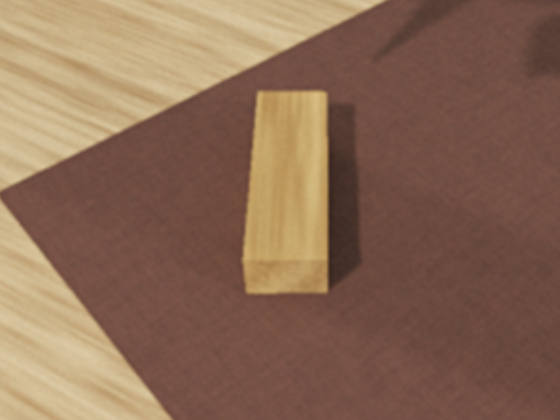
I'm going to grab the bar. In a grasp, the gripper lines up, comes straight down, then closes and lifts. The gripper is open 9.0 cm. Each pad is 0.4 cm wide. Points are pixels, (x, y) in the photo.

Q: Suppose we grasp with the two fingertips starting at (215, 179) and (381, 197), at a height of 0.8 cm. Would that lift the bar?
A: Yes
